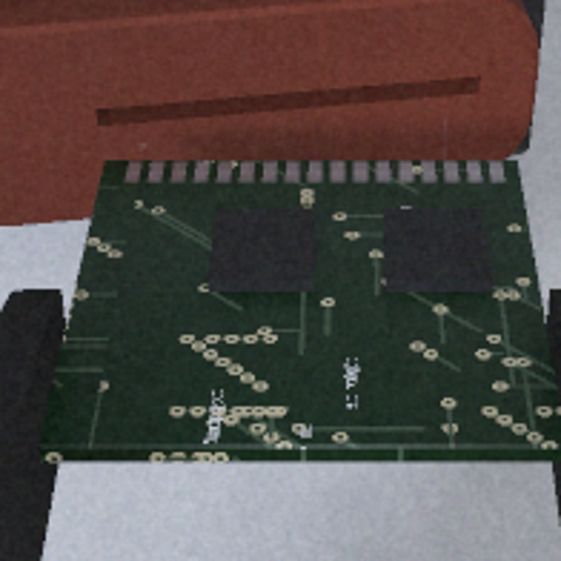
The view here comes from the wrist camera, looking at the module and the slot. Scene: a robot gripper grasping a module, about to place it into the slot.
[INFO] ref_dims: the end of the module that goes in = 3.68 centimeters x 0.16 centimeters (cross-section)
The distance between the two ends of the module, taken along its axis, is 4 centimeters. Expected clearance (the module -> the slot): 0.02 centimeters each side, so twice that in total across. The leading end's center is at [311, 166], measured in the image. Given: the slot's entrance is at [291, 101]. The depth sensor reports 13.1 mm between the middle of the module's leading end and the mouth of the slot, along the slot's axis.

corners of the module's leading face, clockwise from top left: [104, 159], [517, 159], [516, 174], [106, 174]
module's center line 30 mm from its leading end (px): [305, 370]
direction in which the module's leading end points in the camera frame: [0.00, -0.59, 0.81]
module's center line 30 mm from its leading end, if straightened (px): [369, 405]
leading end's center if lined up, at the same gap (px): [311, 184]
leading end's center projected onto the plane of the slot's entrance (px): [290, 83]

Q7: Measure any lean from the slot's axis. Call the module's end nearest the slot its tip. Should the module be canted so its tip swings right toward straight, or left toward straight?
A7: Left

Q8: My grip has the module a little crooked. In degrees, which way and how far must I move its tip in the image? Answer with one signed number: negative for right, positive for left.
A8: 7.8°

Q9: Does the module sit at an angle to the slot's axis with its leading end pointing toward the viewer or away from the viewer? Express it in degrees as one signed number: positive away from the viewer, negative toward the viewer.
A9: 9.0

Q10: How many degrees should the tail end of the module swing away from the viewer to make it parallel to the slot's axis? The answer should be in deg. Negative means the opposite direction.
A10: 9.0

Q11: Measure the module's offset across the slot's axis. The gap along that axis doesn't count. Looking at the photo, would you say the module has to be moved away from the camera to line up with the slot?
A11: Yes

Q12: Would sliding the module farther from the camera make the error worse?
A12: No
